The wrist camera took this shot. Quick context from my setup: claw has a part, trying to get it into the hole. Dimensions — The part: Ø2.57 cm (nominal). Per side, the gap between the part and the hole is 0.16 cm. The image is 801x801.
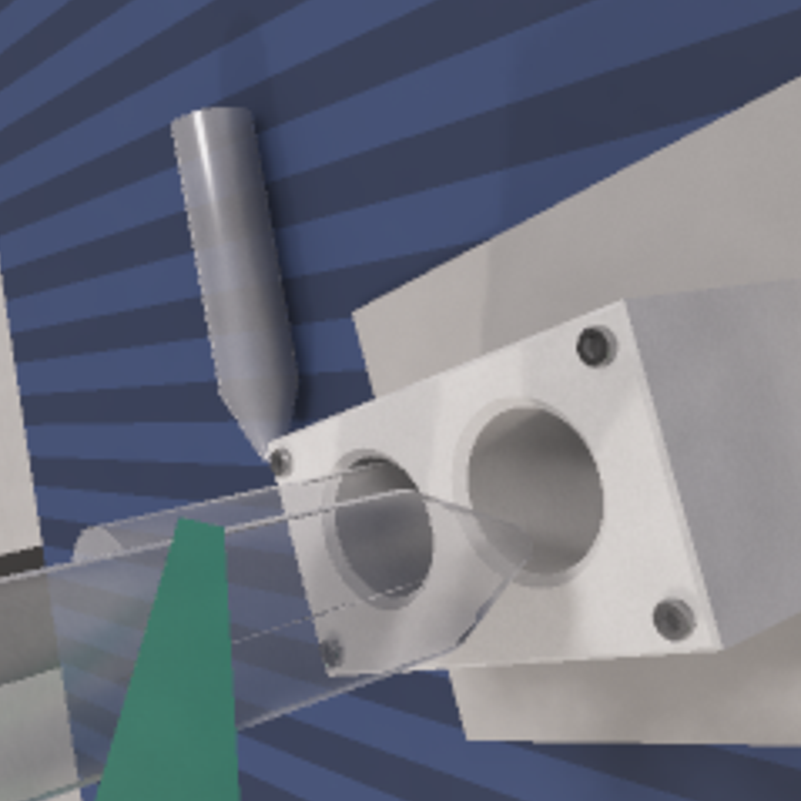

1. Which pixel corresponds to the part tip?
(517, 543)

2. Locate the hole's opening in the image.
(523, 493)

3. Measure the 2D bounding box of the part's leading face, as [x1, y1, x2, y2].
[502, 524, 532, 562]

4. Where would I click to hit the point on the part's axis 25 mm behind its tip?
(406, 575)

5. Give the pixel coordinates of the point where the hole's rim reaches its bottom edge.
(550, 575)

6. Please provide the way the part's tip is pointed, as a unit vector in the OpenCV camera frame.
[0.80, -0.16, 0.59]

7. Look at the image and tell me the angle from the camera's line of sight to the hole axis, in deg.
42°

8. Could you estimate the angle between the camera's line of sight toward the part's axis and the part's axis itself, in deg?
43°

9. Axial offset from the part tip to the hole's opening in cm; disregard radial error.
0.62 cm

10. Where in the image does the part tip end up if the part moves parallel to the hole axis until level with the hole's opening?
(542, 535)

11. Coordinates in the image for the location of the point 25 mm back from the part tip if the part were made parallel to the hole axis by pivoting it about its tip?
(407, 579)

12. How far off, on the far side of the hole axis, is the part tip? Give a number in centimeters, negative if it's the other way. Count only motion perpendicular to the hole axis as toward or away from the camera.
-0.10

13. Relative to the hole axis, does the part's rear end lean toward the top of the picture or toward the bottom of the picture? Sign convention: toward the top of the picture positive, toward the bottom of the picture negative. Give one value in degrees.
1

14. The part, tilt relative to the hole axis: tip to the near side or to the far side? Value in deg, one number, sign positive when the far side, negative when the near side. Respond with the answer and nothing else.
0
